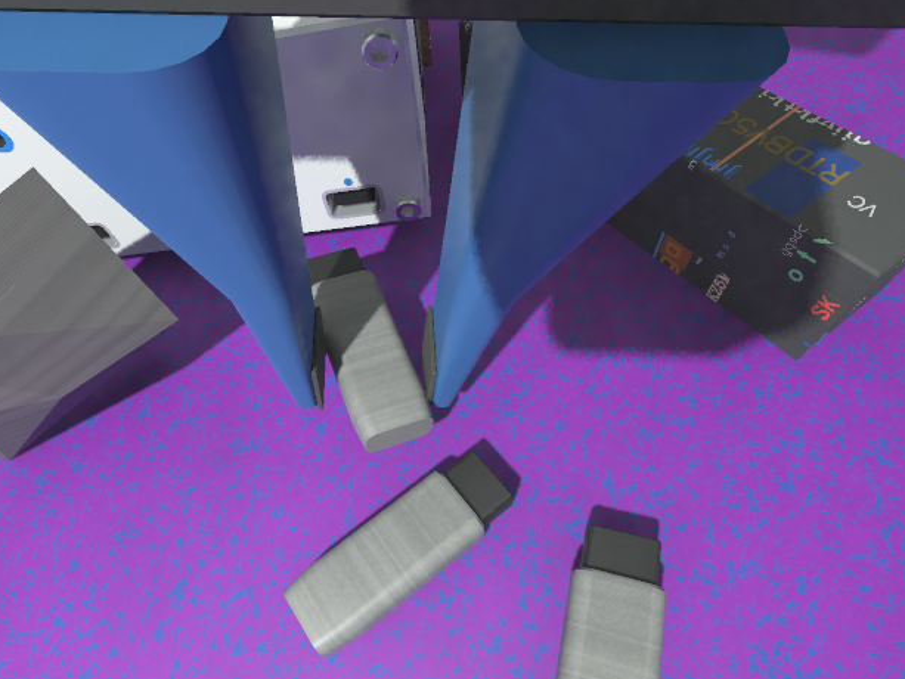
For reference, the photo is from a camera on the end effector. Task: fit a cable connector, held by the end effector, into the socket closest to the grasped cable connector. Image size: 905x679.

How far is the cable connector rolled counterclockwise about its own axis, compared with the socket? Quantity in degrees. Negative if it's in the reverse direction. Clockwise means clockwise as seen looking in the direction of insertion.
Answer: -10

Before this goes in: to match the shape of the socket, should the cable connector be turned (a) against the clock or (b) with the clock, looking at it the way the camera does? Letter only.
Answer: a

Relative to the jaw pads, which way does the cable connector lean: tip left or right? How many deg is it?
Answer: left, 19 degrees

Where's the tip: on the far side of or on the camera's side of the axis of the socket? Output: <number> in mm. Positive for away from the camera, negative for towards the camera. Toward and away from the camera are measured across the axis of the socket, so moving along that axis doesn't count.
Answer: 1.6

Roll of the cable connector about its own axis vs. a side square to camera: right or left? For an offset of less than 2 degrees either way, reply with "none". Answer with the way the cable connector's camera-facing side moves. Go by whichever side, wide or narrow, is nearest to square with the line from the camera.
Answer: right
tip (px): (330,263)
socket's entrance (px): (354,202)
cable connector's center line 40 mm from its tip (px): (388,406)
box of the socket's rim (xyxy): [324, 186, 382, 217]
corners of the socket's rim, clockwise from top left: (324,193), (377,186), (382,210), (332,217)
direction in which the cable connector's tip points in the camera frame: [-0.34, -0.84, 0.42]
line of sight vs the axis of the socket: 44 degrees
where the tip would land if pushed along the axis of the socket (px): (332,205)
